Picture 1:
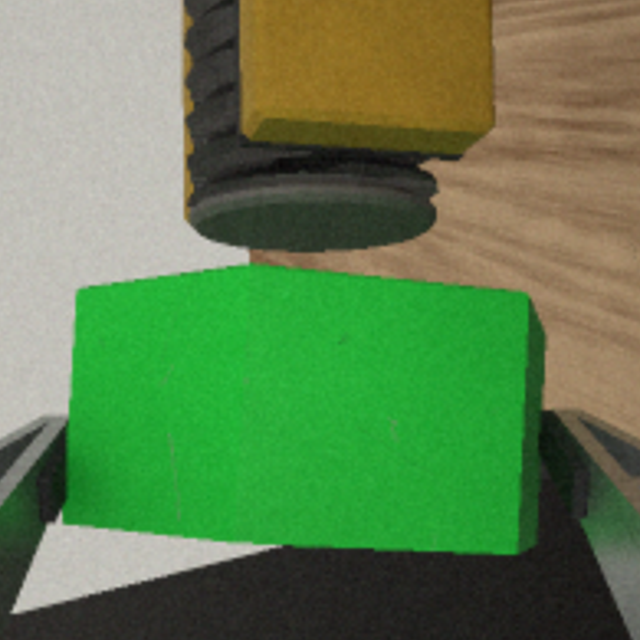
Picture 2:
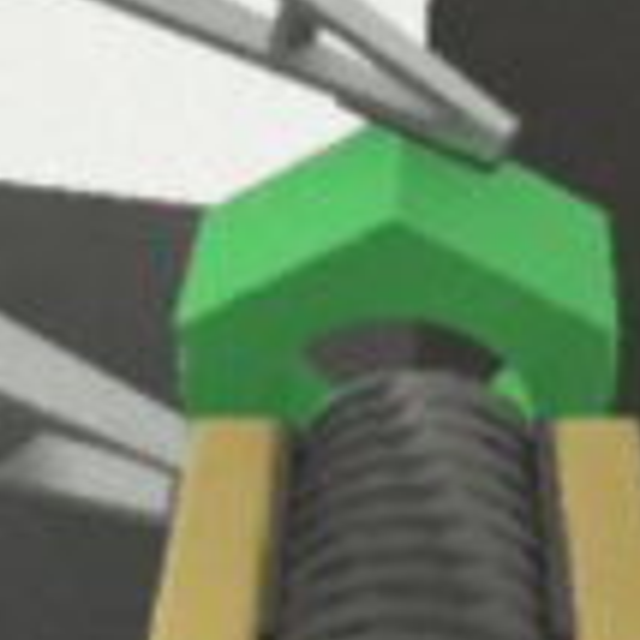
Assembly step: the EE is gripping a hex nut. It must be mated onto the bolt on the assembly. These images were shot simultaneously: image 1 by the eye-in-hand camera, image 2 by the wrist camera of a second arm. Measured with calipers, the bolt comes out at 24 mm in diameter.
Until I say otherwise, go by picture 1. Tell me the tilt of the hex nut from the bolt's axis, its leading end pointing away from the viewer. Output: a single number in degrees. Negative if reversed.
0
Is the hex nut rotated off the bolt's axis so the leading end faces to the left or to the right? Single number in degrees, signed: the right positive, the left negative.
+4
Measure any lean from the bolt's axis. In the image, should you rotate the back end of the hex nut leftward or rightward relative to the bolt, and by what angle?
Rightward, 4°
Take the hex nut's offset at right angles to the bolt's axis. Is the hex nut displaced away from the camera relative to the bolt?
No
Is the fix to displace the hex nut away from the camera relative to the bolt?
Yes
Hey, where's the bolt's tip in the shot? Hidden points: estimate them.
(313, 229)
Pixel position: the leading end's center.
(324, 310)
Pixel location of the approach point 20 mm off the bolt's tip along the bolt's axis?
(315, 443)
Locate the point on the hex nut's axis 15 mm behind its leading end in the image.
(315, 475)
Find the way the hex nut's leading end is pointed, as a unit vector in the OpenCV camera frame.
[0.05, -1.00, 0.04]
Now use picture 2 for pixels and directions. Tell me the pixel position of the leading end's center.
(397, 431)
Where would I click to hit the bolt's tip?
(421, 479)
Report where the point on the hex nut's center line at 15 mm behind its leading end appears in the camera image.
(404, 338)
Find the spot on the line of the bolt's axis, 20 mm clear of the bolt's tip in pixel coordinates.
(426, 360)
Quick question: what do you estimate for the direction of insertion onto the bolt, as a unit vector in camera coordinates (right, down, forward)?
[-0.02, 0.61, -0.80]
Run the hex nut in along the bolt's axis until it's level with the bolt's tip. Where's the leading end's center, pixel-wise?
(393, 481)
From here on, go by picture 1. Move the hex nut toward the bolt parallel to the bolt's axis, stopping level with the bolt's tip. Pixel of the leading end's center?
(323, 224)
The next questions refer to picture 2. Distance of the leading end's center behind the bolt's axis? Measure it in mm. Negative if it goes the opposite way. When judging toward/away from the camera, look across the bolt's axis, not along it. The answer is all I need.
+0.4
